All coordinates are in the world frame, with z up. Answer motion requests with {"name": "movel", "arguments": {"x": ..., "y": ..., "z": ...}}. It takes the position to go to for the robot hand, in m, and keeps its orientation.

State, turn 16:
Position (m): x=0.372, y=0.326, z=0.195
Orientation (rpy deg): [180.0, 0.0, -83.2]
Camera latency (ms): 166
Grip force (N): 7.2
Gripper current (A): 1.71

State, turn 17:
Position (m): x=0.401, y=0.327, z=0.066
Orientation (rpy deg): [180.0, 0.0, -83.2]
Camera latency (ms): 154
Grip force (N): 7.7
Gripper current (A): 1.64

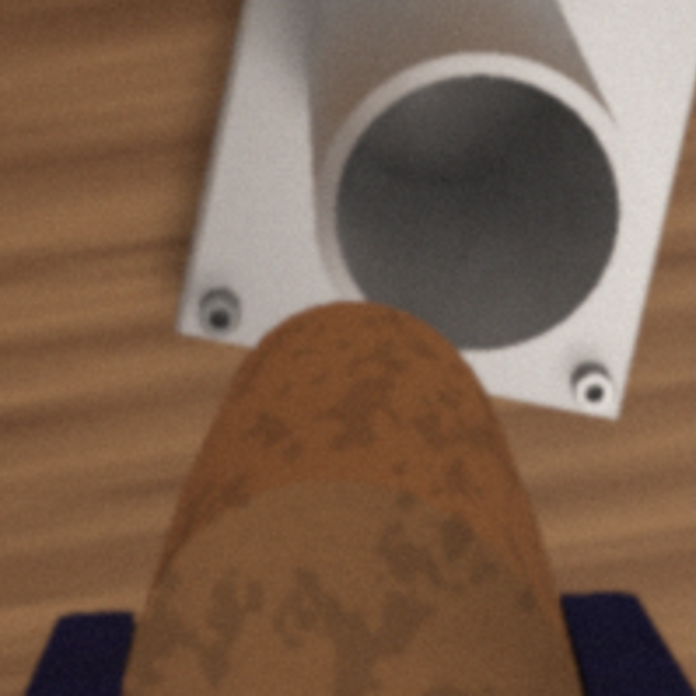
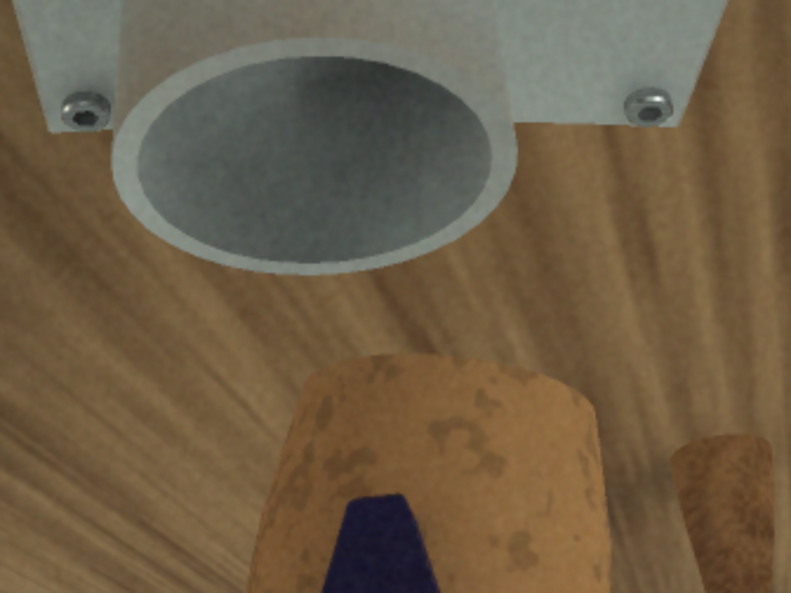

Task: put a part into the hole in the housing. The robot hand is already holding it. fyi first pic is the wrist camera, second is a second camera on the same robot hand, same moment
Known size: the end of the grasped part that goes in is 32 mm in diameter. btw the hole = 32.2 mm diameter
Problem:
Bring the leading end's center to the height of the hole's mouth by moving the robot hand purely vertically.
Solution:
{"name": "movel", "arguments": {"x": 0.401, "y": 0.327, "z": 0.048}}
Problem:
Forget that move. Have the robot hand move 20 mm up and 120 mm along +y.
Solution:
{"name": "movel", "arguments": {"x": 0.401, "y": 0.447, "z": 0.086}}
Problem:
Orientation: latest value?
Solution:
[180.0, 0.0, -83.2]
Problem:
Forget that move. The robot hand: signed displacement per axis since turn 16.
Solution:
x=0.029, y=0.001, z=-0.129
